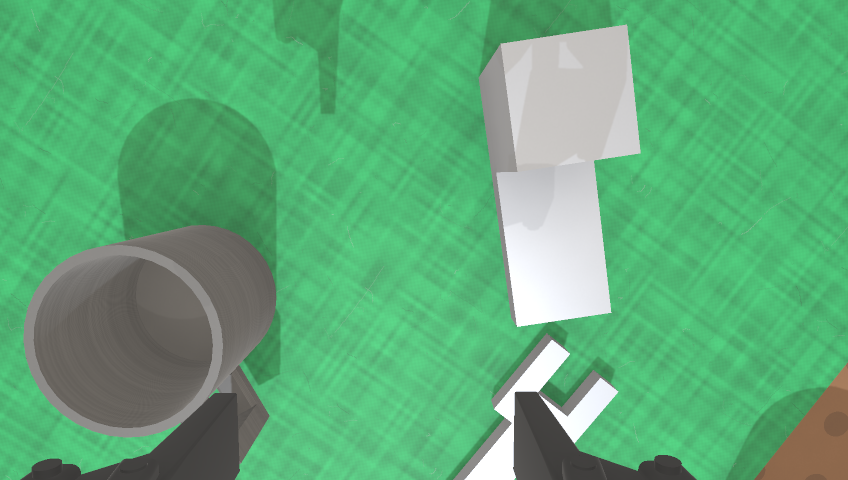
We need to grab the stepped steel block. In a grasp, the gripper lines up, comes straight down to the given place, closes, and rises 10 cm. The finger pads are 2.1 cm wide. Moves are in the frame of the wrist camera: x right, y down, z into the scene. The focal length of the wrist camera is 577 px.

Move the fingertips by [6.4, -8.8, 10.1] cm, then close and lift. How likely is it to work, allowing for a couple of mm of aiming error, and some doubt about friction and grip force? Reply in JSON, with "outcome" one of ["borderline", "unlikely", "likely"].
{"outcome": "likely"}

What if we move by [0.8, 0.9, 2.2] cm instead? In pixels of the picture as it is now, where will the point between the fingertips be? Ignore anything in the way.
[411, 439]

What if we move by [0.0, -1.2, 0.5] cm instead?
[378, 380]
